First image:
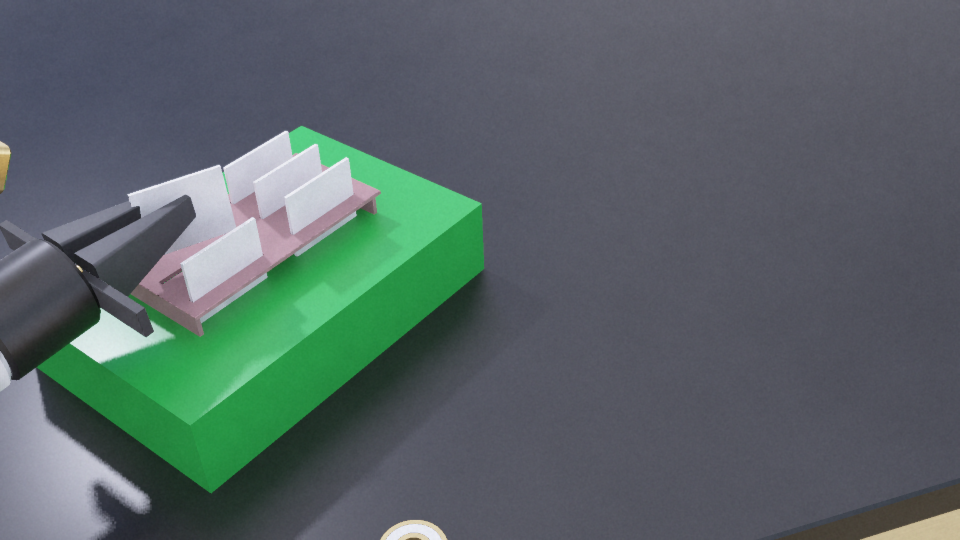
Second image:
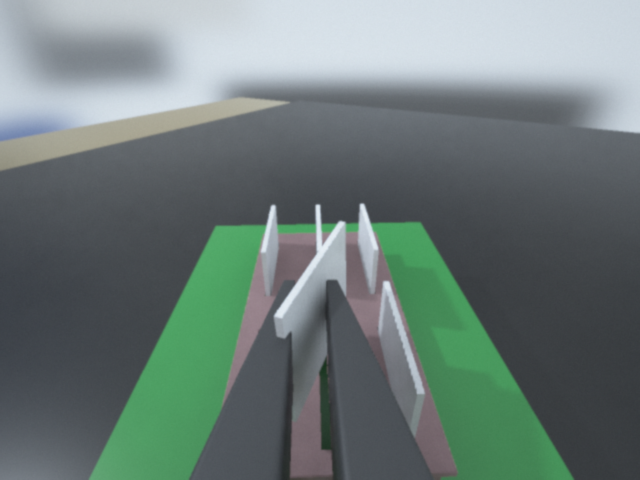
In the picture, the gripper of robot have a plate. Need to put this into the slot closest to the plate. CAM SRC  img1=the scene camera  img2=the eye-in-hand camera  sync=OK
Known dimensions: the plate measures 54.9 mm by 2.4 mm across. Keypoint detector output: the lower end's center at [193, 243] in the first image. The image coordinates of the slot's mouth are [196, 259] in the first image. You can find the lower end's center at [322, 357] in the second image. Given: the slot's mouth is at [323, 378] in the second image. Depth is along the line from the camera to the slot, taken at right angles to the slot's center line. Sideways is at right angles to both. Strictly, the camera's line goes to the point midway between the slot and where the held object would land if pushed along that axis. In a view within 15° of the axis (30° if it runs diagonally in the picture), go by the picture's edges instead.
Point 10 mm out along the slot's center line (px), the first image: [193, 246]
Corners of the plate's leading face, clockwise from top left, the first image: [148, 258], [235, 228], [236, 229], [149, 260]
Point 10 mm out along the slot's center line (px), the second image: [323, 361]
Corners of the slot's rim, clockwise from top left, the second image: [317, 328], [325, 328], [332, 449], [321, 450]
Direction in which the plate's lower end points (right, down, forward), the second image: [0.05, 0.86, 0.51]
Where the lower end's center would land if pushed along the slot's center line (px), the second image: [322, 377]
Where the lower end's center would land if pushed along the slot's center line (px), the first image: [197, 258]
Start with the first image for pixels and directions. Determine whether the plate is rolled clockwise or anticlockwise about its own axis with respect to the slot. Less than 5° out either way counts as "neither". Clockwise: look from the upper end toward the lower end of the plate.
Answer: Clockwise
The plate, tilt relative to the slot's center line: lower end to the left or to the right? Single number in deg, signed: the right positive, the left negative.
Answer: 1
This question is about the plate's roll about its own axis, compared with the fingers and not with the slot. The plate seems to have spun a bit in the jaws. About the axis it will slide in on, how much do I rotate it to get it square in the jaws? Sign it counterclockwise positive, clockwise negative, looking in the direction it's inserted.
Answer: 22°
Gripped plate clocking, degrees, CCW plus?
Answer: -22°
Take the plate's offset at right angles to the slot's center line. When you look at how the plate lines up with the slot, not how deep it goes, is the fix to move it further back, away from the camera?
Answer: No
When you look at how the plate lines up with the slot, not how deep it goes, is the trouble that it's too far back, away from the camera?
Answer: Yes
